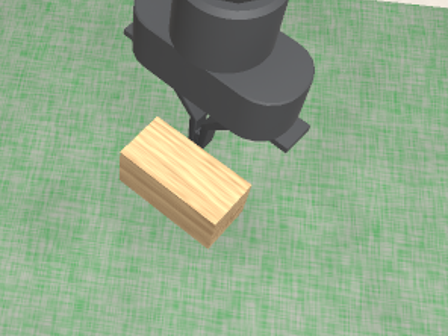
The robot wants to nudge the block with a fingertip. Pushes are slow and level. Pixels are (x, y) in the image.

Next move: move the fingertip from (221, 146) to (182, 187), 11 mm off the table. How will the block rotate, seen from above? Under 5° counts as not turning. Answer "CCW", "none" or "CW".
none
